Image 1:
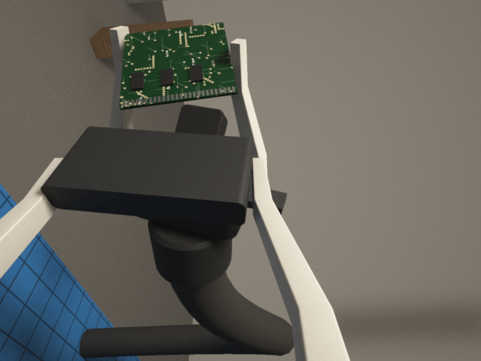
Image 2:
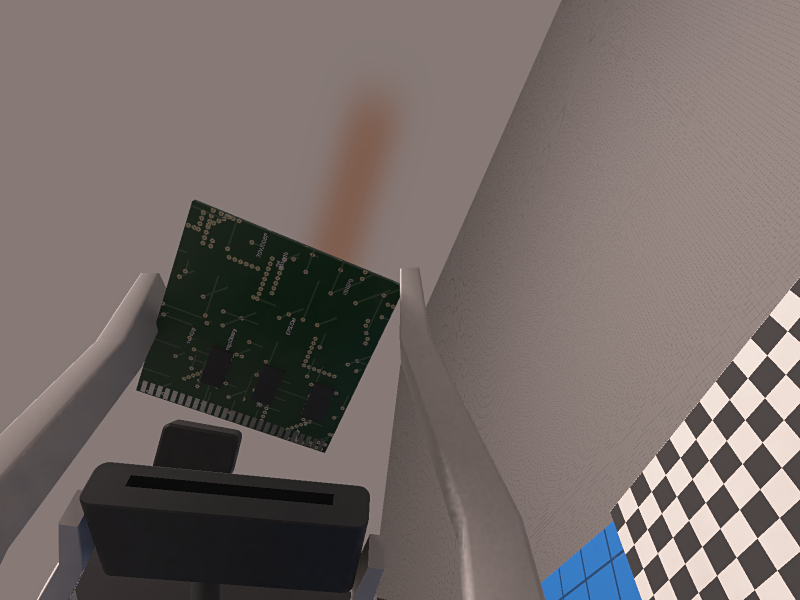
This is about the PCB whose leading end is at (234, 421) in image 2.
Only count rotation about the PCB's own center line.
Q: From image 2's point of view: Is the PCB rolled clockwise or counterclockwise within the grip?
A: counterclockwise
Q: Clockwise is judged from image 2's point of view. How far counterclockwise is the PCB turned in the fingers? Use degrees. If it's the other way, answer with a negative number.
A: +3
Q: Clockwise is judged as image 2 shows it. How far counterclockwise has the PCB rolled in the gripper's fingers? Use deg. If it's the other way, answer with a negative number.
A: +3
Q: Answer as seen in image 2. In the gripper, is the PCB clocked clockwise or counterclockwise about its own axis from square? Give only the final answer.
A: counterclockwise
